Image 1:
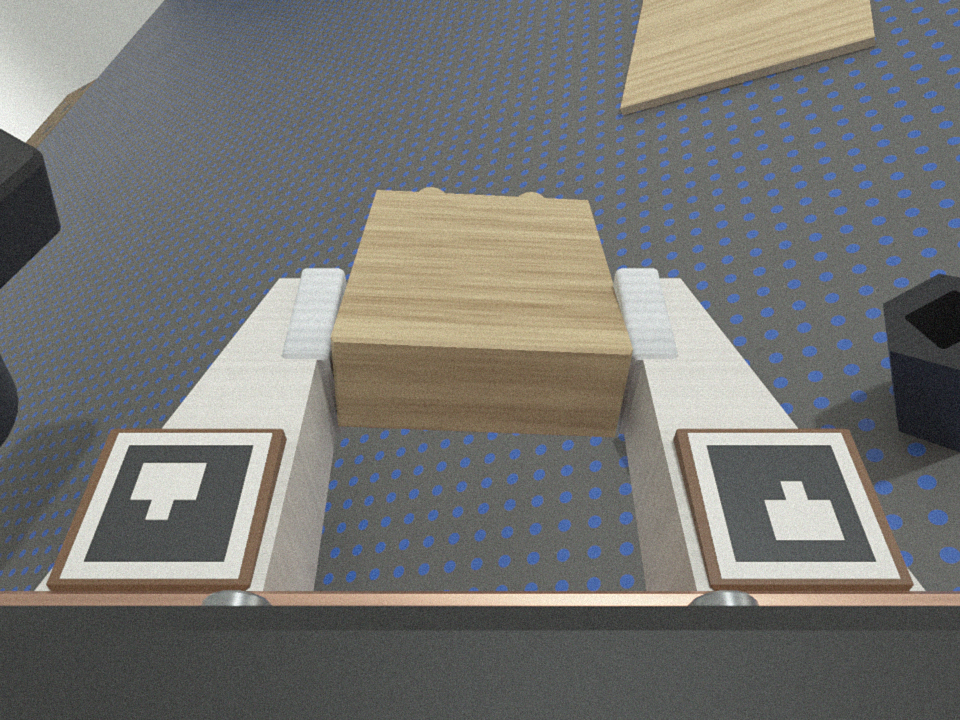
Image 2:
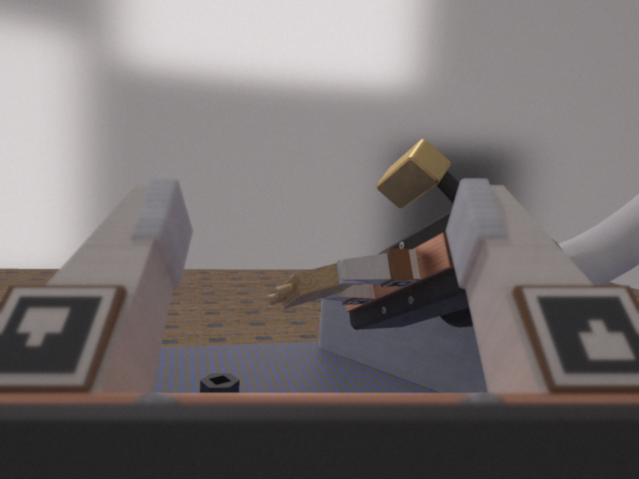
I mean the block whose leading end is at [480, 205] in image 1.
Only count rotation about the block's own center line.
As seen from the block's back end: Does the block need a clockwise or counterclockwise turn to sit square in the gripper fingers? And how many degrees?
3 deg counterclockwise
